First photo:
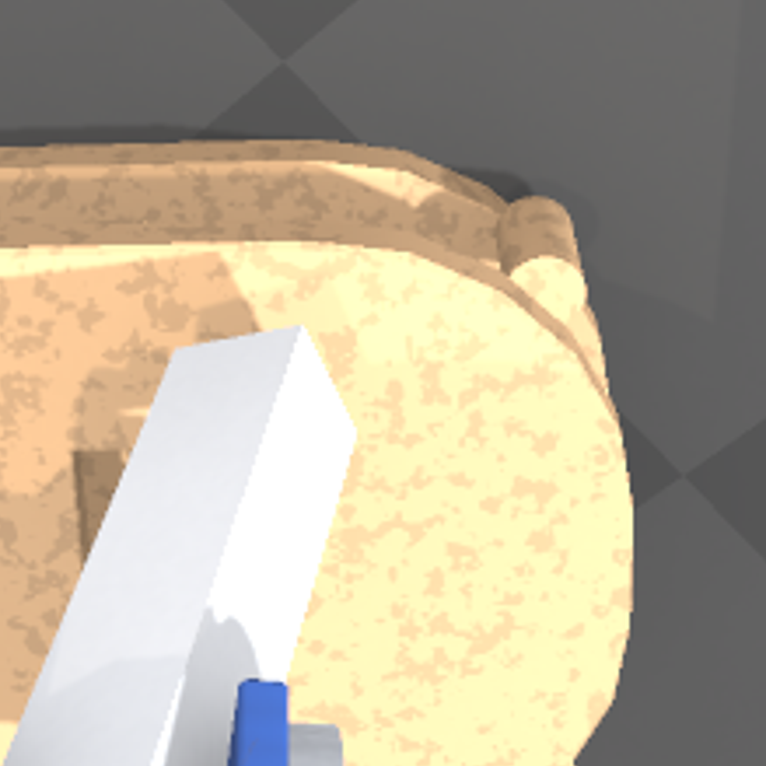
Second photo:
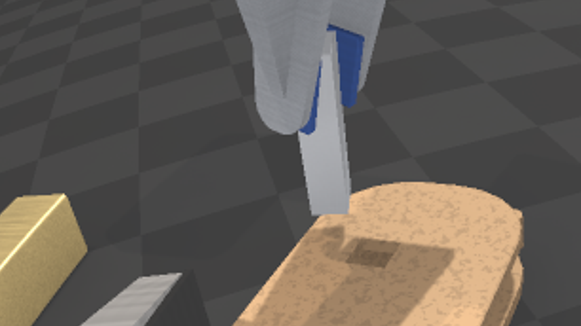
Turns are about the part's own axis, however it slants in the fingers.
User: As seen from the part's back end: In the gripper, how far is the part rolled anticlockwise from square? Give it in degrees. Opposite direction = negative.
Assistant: 29

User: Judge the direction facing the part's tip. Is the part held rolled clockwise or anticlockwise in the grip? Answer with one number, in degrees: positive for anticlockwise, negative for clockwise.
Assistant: -29

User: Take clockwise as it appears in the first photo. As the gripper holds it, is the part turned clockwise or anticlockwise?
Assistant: Anticlockwise

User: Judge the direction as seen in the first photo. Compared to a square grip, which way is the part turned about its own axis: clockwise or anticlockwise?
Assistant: Anticlockwise
